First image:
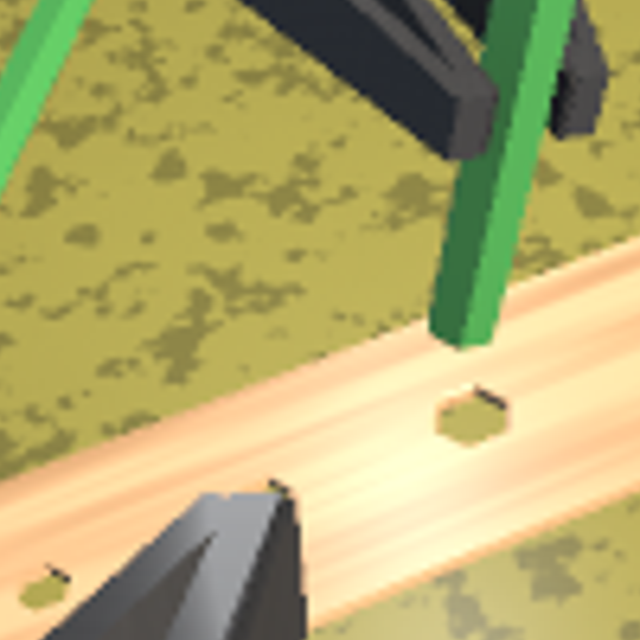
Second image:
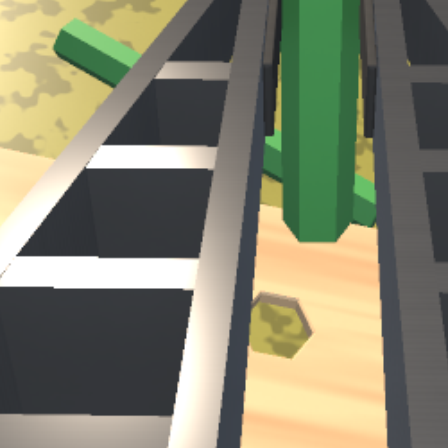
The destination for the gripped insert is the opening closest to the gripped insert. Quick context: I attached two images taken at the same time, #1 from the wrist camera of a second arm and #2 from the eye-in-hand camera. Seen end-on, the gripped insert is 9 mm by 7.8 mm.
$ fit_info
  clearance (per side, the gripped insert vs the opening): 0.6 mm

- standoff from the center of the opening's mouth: 19 mm
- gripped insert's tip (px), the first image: [460, 326]
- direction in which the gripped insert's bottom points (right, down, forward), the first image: [-0.23, 0.61, 0.76]
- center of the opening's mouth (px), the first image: [471, 415]
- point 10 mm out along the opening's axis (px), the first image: [463, 360]
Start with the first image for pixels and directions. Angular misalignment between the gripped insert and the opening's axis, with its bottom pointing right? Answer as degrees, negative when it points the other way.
-14
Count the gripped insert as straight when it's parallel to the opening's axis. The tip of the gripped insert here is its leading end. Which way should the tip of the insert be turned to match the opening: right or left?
Right
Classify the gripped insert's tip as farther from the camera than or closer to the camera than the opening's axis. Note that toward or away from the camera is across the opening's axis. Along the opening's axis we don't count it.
closer
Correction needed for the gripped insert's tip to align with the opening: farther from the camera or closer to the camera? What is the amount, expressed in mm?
3 mm farther
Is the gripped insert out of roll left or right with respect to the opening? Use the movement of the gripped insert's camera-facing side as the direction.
right
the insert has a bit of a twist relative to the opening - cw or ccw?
ccw
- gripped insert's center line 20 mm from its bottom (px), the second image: [319, 95]
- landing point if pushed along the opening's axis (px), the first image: [474, 433]
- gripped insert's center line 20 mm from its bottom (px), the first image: [489, 198]
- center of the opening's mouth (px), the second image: [276, 324]
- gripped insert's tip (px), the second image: [317, 221]
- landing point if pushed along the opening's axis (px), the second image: [285, 307]
